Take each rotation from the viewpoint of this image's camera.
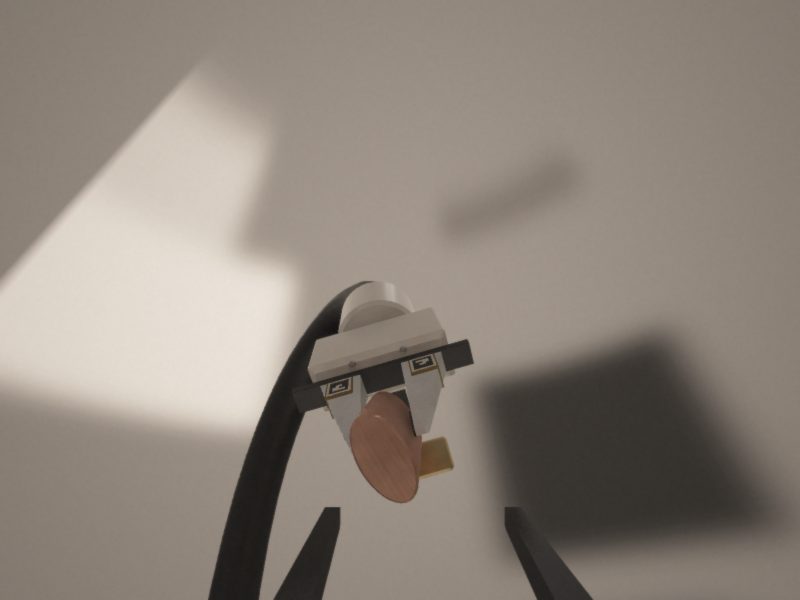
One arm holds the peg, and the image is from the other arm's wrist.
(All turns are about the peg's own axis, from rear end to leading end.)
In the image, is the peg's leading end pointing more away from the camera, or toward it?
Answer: toward
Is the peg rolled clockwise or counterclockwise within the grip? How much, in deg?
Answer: counterclockwise, 17 deg
